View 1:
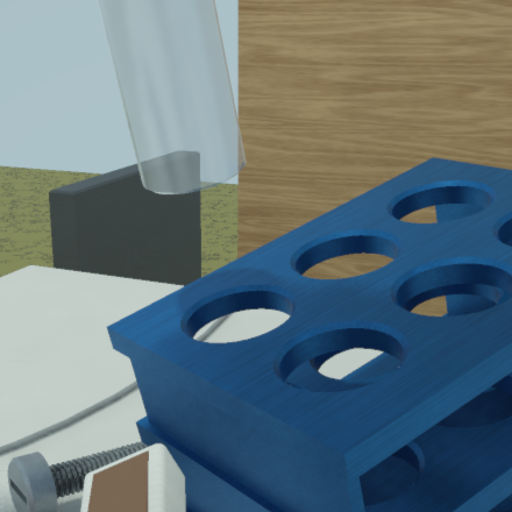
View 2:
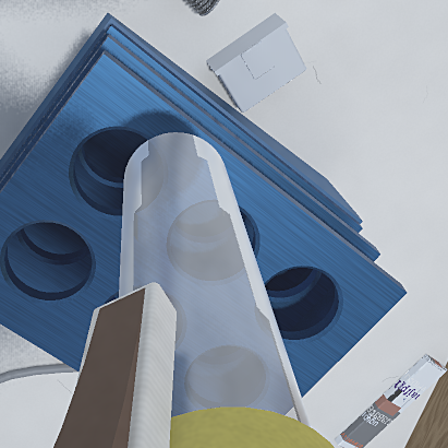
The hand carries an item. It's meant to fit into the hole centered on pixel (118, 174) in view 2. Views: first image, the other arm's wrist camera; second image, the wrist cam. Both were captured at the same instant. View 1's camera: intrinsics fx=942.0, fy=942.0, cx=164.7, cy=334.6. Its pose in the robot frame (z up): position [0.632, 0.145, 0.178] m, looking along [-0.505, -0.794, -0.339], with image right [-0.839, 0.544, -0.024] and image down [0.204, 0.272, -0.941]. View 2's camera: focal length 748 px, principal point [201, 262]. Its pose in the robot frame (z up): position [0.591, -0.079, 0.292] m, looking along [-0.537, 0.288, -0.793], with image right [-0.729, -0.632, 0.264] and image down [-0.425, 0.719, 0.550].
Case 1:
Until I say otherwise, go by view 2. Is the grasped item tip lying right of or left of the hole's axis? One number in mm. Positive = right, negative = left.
14.6
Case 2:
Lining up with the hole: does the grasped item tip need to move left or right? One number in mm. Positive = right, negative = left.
-14.6
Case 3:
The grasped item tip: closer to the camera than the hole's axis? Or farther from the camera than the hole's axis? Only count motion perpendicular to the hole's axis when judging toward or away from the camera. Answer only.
Closer
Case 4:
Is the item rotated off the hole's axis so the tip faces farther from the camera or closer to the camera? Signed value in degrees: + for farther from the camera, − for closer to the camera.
-0.7
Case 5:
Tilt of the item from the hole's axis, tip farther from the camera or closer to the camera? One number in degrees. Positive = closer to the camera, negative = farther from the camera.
0.7
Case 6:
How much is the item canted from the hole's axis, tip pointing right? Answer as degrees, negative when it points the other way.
-0.4
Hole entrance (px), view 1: [237, 312]
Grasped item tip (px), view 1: [194, 175]
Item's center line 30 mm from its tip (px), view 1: [166, 47]
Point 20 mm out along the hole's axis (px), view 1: [220, 234]
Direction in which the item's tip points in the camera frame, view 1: [0.22, 0.86, 0.45]
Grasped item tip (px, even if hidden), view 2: [175, 181]
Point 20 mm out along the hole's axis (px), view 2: [116, 200]
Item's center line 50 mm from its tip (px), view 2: [188, 275]
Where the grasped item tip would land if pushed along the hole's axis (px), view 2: [171, 146]
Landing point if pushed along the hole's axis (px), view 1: [220, 285]
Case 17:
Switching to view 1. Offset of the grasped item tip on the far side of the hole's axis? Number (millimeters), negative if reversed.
16.5
